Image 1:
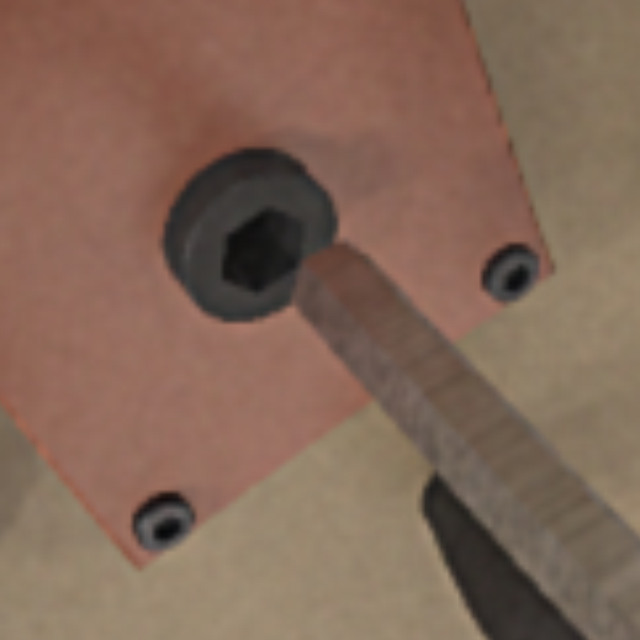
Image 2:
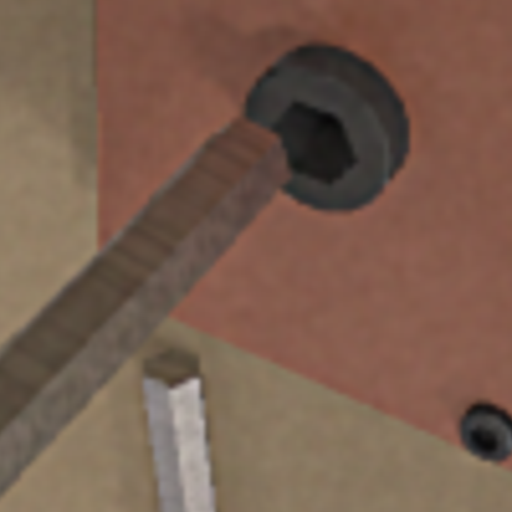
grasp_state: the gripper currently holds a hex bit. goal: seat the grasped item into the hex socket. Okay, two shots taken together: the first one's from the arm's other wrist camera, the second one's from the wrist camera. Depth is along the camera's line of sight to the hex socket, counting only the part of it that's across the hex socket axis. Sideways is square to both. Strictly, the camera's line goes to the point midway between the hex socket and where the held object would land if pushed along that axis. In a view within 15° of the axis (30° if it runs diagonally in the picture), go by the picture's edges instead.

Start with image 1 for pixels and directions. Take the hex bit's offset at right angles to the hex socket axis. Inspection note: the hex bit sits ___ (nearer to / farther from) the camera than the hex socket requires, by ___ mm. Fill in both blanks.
Farther from, 2.1 mm

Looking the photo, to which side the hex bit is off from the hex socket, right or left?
Right

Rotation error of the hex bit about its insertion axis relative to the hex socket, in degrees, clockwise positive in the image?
+9.7
